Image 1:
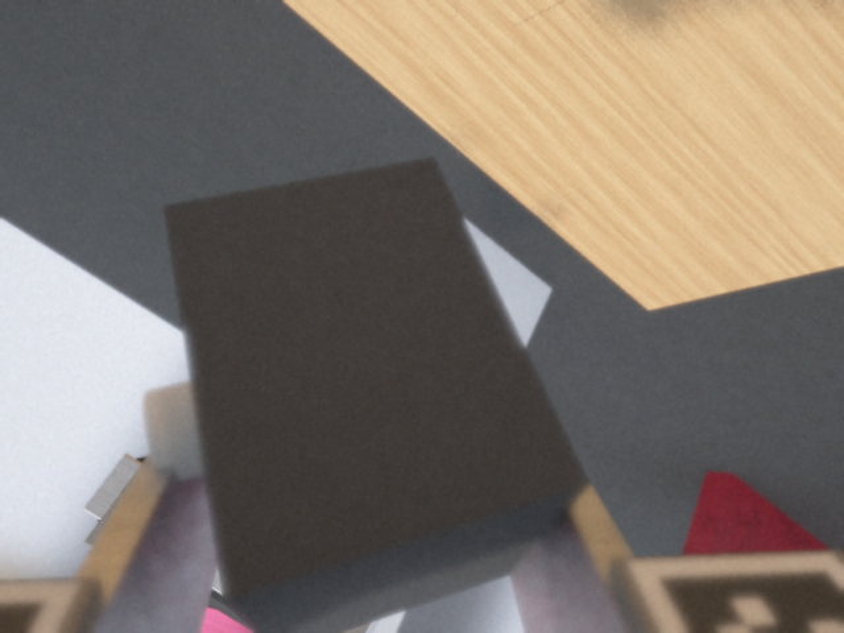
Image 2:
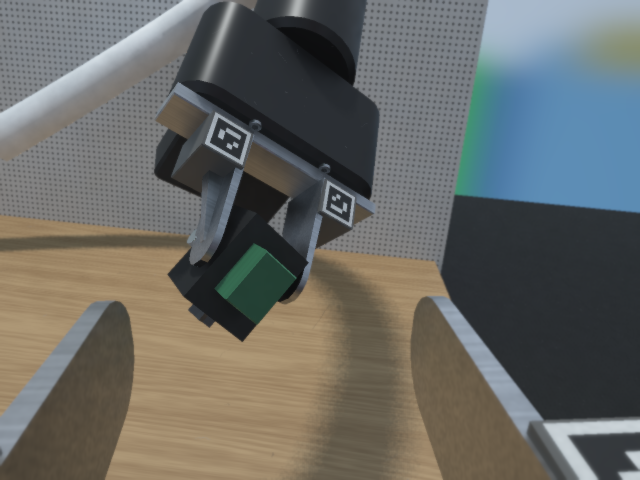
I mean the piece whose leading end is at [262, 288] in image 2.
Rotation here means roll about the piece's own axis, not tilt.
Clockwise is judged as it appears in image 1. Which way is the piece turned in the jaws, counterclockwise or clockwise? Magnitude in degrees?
Counterclockwise, 15°

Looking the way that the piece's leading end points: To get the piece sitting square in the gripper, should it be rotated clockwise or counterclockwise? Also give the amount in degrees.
Clockwise, 15°

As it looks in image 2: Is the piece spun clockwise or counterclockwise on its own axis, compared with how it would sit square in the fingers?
Clockwise
